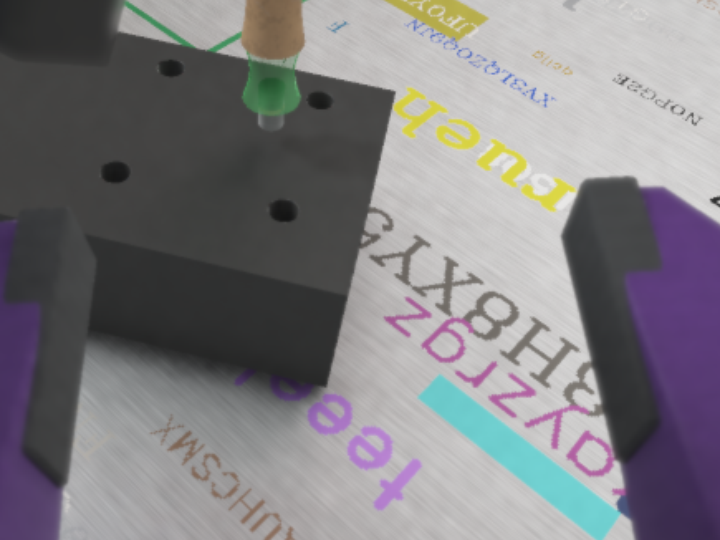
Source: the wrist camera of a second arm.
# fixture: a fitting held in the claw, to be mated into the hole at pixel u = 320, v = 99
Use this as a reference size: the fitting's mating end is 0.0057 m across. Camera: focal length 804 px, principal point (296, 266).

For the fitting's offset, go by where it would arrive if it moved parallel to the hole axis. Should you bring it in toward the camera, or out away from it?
Out away from it

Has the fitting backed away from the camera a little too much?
No

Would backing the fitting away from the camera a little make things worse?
No

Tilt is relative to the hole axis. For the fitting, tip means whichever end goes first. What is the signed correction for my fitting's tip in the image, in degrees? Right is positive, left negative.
-2°

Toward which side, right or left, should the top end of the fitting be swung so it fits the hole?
right

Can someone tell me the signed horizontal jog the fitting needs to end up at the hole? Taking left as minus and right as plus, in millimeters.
+11 mm

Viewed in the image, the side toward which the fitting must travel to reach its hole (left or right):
Right
